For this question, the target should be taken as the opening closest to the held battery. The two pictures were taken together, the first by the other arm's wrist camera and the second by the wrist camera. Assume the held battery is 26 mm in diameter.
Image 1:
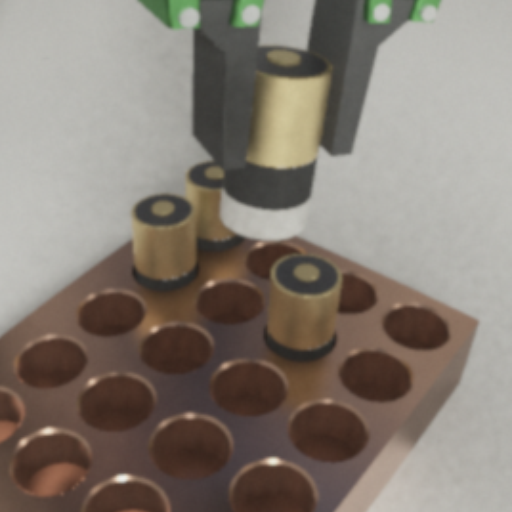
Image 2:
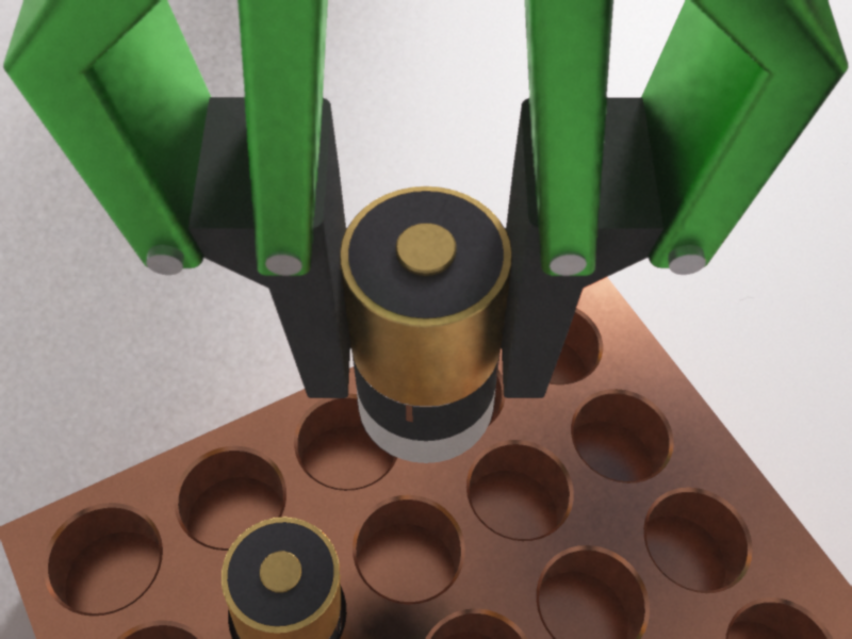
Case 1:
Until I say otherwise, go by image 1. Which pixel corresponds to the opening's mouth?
(249, 386)
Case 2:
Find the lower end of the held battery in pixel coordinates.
(263, 216)
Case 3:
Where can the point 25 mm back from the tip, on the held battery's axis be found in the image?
(272, 142)
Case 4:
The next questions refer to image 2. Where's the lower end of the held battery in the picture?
(425, 401)
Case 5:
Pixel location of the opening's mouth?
(408, 547)
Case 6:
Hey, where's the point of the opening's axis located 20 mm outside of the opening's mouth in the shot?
(413, 519)
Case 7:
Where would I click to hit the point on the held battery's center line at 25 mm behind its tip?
(425, 336)
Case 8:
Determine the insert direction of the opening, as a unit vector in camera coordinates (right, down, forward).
[-0.07, 0.53, 0.84]
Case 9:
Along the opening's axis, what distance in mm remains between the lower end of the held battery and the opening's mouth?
76.4 mm
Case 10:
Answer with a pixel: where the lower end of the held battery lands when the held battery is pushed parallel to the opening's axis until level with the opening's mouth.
(405, 537)
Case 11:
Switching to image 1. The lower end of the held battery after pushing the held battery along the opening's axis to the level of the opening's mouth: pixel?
(254, 390)
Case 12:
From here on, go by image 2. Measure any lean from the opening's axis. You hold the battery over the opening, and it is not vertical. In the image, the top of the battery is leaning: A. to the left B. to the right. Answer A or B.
A
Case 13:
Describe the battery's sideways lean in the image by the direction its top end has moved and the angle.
Left, 4°
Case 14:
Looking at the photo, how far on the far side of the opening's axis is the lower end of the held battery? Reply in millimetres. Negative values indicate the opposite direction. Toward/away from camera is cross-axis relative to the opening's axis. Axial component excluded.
+2.5
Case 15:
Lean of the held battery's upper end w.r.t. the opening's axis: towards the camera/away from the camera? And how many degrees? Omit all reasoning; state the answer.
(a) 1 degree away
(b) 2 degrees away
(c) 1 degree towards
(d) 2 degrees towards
d
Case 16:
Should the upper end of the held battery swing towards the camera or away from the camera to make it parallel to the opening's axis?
away
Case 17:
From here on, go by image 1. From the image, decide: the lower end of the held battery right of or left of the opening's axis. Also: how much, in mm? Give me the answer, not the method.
2.1 mm right
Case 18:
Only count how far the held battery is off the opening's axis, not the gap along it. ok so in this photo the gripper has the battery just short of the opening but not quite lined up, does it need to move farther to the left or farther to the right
farther to the left
